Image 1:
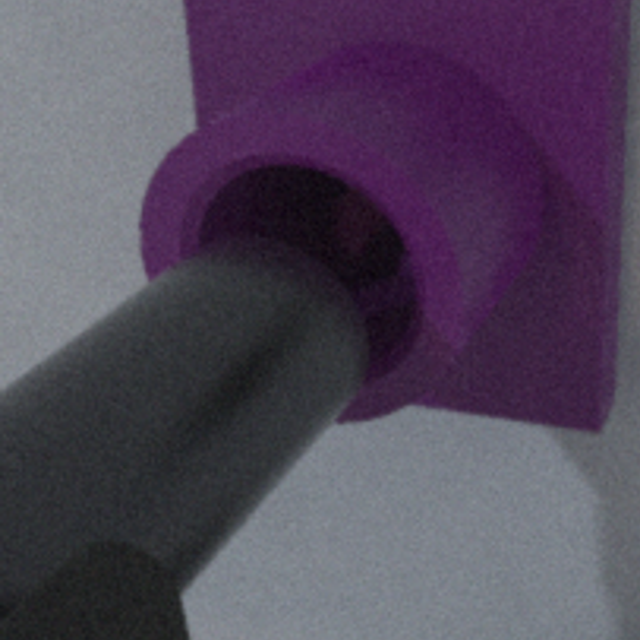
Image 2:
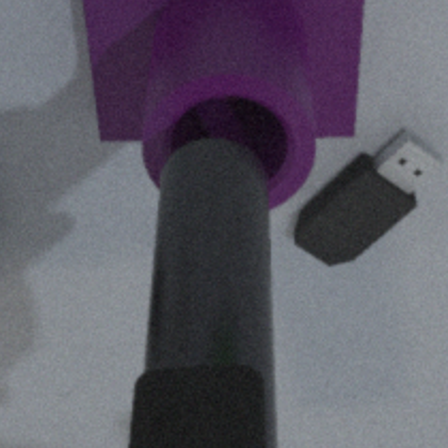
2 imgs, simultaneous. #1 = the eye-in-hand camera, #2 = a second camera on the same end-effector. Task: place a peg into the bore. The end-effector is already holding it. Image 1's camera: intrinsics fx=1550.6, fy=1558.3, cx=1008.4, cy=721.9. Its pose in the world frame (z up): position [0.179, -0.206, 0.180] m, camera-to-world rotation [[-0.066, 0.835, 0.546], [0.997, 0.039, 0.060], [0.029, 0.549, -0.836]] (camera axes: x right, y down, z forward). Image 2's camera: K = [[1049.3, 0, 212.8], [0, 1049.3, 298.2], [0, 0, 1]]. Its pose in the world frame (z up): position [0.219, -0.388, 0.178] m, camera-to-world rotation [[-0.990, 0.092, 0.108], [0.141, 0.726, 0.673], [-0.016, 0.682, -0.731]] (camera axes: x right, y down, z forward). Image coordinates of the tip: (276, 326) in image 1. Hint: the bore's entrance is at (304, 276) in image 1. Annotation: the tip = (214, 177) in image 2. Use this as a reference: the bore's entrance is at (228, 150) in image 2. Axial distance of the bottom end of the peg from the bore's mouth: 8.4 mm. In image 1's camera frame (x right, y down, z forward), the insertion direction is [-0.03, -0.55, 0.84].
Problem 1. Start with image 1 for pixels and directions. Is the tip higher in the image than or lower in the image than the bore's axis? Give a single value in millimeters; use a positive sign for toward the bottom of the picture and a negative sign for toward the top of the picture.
2.6

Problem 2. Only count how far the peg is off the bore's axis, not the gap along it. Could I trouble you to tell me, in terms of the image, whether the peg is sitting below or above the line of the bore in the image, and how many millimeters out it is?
Below, 2.6 mm
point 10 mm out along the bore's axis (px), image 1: (269, 307)
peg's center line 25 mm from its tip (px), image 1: (174, 420)
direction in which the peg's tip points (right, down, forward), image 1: [-0.03, -0.55, 0.84]
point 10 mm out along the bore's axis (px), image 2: (228, 182)
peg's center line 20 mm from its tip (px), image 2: (212, 246)
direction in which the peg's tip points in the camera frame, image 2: [0.02, -0.68, 0.73]
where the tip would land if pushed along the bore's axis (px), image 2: (215, 150)
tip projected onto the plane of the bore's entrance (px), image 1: (304, 300)
